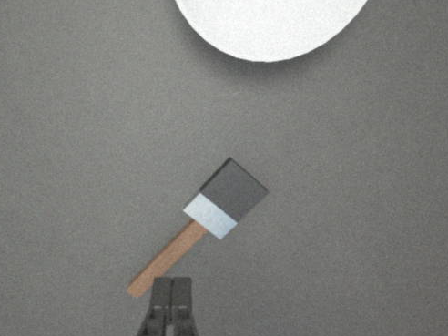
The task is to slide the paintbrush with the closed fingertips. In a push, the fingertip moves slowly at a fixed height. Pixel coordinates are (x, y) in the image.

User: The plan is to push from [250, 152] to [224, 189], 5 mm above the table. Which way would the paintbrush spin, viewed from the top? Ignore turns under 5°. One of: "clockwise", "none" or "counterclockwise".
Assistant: none
